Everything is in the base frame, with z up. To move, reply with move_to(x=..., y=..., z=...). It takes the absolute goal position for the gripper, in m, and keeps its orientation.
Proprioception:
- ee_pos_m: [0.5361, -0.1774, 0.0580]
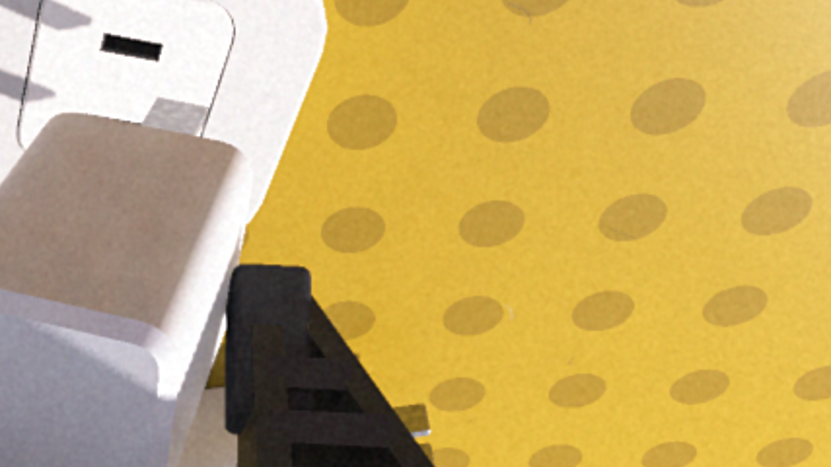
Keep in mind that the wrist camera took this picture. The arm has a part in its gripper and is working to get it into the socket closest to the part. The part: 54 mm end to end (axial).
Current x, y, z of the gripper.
[0.5361, -0.1774, 0.0580]
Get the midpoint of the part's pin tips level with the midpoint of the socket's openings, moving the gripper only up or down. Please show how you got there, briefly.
Now at [0.5361, -0.1774, 0.0580]
Move by [0.0000, 0.0000, -0.0096]
x: 0.5361 + 0.0000 = 0.5361
y: -0.1774 + 0.0000 = -0.1774
z: 0.0580 - 0.0096 = 0.0484
Answer: move_to(x=0.5361, y=-0.1774, z=0.0484)
